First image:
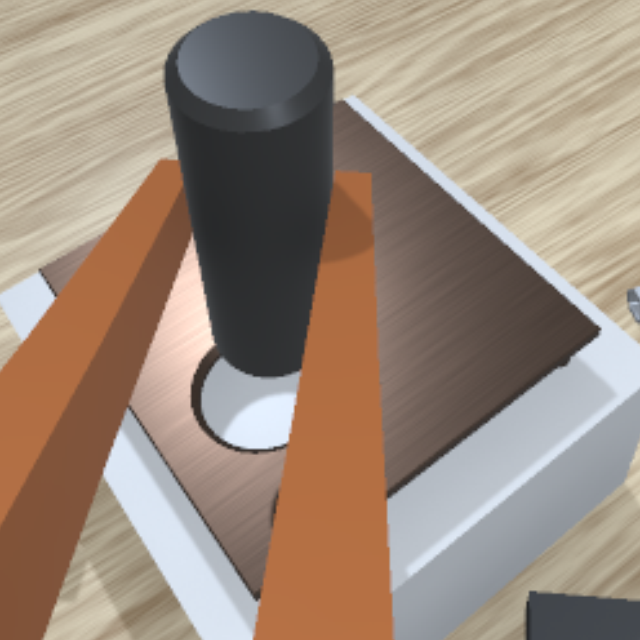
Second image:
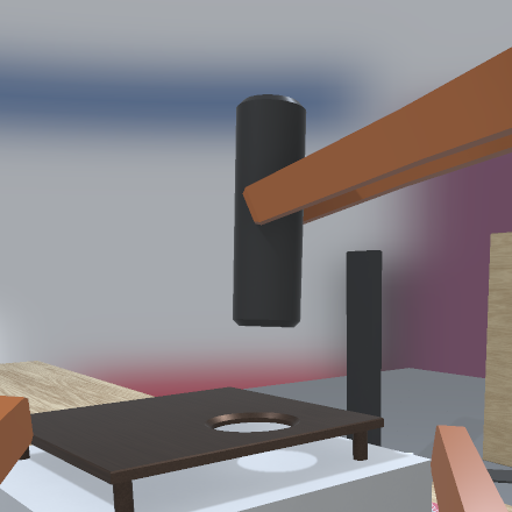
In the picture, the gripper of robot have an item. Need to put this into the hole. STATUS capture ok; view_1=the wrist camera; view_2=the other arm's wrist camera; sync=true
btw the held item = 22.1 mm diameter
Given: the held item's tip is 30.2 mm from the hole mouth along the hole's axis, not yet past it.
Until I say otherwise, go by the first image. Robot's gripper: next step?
Tilt the item's upper end 4° left and 4° farther from the camera, pivoting on its tip. Shift the item 4.7 mm left and 6.8 mm farther from the camera. Then push it straight in.
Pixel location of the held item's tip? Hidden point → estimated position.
(272, 328)
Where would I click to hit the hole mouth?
(262, 385)
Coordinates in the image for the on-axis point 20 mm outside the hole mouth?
(248, 334)
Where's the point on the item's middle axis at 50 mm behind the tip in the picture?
(256, 155)
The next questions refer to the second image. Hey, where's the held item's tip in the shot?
(266, 326)
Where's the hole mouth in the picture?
(252, 421)
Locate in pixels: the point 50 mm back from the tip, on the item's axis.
(270, 167)
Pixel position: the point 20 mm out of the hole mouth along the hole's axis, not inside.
(250, 360)
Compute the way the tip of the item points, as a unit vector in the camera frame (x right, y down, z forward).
[-0.03, 0.99, 0.12]
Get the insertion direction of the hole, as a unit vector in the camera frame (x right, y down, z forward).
[0.02, 0.98, 0.20]
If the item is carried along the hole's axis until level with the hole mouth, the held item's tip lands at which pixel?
(268, 417)
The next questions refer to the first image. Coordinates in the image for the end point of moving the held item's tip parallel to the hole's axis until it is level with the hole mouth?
(291, 406)
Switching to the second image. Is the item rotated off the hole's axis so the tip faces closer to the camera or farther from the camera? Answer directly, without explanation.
Closer
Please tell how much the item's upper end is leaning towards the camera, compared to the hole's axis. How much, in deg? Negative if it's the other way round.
-5
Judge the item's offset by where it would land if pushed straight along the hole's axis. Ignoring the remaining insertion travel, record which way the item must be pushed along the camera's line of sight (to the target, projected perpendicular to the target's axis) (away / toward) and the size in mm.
Toward, 6.2 mm
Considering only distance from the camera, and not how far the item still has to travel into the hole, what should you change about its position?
Move it closer to the camera
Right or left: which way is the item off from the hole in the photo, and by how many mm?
Right, 5.4 mm
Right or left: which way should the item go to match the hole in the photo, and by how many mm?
Left, 5.4 mm
